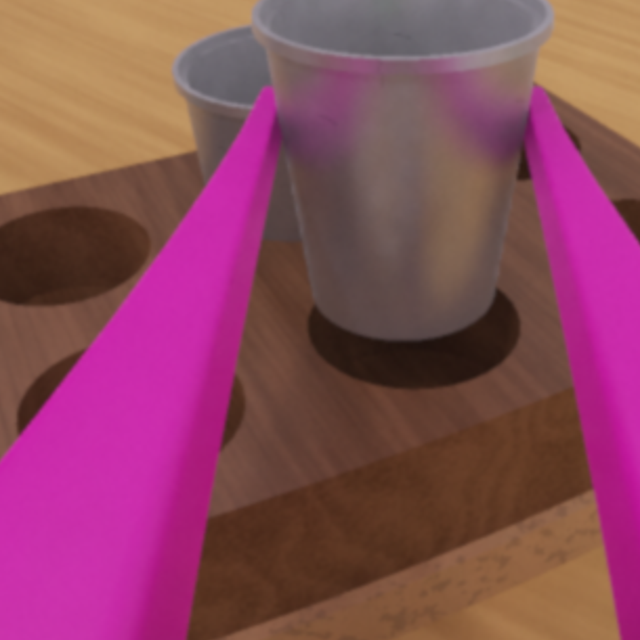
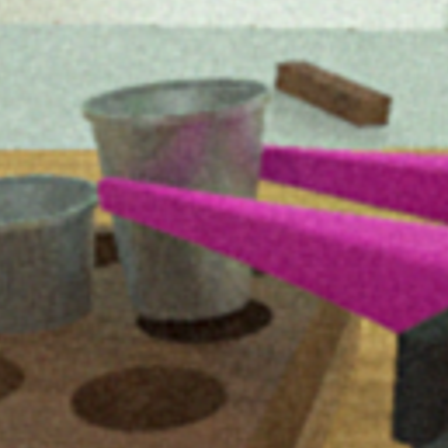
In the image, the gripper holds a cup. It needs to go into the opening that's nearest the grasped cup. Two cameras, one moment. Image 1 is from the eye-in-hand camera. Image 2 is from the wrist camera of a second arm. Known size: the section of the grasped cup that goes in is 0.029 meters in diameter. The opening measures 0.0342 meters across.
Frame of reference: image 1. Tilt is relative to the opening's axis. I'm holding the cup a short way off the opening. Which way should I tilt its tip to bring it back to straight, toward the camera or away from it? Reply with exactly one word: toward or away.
away
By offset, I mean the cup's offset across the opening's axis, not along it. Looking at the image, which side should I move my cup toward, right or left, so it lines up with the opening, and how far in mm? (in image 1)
Right, 2 mm
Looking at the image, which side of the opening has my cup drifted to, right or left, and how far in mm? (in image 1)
Left, 2 mm
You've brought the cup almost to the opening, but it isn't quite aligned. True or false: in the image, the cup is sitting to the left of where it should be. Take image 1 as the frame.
True
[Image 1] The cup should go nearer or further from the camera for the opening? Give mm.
Nearer, 3 mm.
